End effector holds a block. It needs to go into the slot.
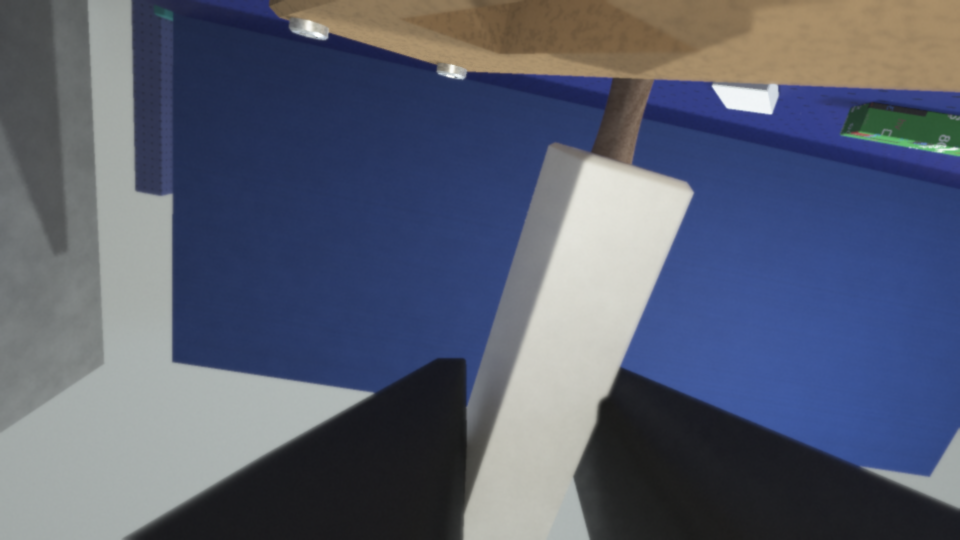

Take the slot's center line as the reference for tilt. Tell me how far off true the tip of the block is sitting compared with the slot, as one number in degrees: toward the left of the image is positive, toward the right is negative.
-4°
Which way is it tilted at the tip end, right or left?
right
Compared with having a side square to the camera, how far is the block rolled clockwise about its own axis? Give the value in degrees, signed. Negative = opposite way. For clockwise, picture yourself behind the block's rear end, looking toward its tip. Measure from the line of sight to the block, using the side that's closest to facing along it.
15
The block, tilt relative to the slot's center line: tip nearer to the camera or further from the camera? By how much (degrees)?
Nearer, 1°
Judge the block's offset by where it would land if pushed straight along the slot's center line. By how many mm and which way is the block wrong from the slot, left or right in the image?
13 mm right
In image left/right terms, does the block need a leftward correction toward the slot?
Yes
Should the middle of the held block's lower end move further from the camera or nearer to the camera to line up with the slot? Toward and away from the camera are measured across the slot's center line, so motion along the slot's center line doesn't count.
Nearer
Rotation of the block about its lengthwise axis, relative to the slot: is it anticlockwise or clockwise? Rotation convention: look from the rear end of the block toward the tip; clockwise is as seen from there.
Anticlockwise
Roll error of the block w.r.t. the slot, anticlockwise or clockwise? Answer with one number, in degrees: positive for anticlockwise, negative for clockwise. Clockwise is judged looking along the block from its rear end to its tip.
36
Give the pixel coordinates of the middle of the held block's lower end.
(607, 158)
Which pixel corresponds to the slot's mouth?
(528, 33)
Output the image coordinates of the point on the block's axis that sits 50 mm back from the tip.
(501, 457)
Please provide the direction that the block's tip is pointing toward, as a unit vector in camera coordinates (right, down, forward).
[0.27, -0.91, -0.31]
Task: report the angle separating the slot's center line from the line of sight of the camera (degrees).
79°
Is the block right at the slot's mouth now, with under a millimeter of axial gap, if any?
No
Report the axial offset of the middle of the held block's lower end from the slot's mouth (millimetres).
12 mm
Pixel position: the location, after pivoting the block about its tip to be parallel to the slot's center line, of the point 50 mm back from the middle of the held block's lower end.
(521, 466)
